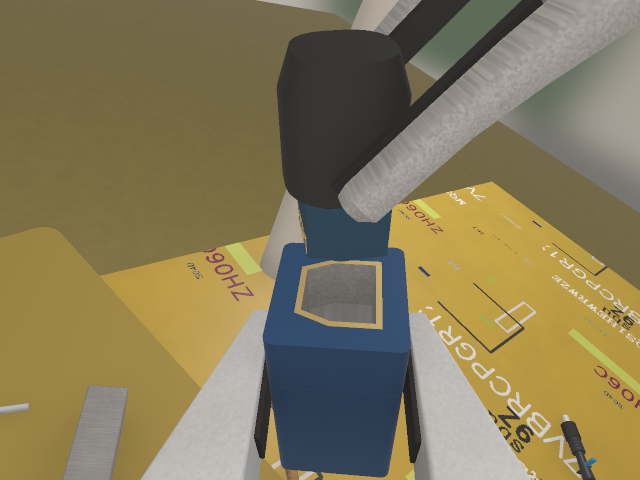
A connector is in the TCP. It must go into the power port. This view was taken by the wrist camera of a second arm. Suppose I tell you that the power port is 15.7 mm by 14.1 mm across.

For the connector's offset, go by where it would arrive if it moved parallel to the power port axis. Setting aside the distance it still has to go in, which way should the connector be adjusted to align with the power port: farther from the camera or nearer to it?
Nearer
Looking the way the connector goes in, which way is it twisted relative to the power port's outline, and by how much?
Counterclockwise, 16°
